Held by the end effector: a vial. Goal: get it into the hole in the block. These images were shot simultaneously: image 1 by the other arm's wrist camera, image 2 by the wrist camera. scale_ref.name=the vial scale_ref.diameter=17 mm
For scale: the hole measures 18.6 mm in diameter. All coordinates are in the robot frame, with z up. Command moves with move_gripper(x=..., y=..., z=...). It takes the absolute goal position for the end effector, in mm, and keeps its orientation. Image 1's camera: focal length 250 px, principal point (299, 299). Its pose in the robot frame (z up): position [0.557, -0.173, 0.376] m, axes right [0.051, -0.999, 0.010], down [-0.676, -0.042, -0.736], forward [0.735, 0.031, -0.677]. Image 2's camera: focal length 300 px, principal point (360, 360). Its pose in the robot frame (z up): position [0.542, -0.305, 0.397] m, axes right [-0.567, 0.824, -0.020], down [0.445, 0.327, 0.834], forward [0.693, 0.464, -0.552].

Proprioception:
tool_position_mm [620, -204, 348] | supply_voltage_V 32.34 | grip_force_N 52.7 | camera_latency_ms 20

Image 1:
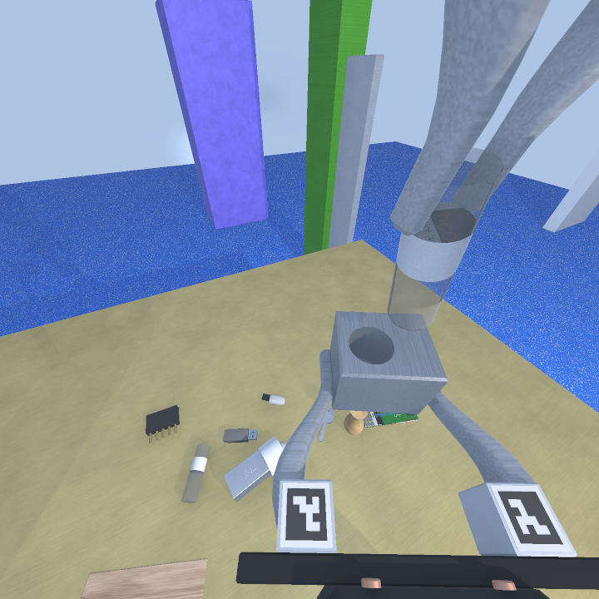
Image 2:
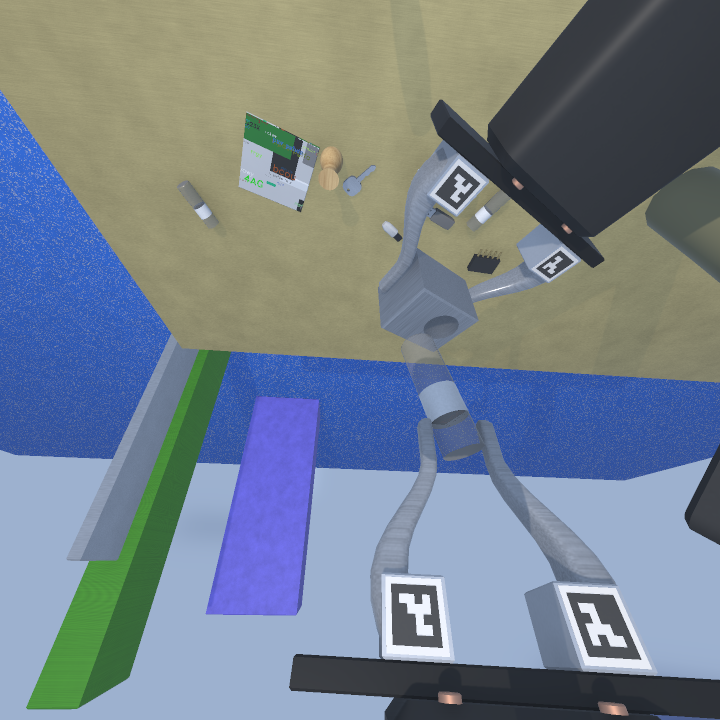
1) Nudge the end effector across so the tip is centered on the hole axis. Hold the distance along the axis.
move_gripper(x=613, y=-190, z=348)
